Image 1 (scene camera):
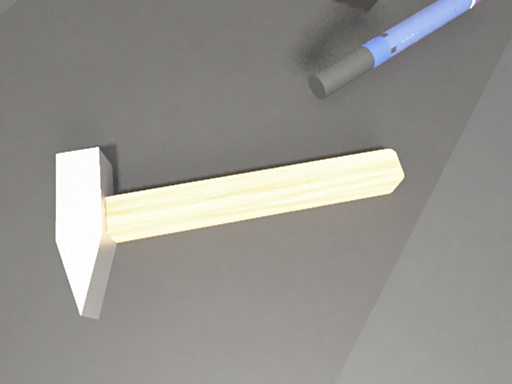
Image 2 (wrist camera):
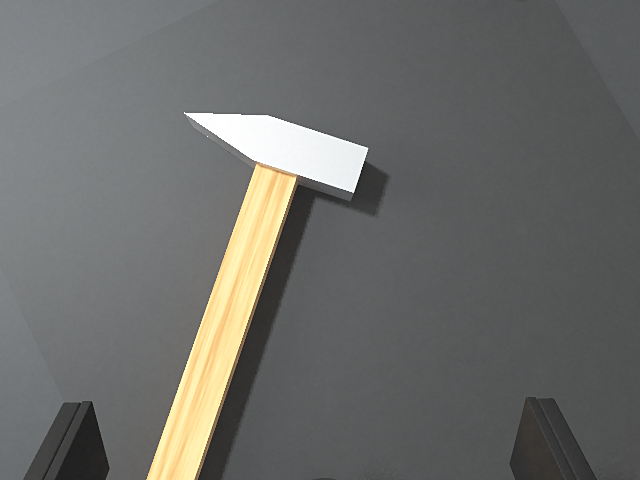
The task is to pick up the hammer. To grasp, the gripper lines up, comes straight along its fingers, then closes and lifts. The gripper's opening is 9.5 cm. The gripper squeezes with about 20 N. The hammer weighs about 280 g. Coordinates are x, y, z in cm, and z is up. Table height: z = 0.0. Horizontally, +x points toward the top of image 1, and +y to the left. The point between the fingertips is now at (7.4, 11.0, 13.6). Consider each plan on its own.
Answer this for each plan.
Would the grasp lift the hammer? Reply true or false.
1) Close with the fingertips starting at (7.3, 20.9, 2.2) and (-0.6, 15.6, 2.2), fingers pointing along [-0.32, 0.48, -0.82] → false
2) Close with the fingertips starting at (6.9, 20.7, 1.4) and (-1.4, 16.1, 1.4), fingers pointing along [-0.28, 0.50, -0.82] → true
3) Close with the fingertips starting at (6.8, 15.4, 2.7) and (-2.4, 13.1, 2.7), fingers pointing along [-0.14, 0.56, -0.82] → false
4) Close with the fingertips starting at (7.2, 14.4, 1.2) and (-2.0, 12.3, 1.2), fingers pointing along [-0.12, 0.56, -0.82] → true
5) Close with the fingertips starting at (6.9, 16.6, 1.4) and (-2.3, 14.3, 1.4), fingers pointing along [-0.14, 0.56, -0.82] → true
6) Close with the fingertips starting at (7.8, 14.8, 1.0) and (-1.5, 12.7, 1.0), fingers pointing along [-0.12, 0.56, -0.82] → true
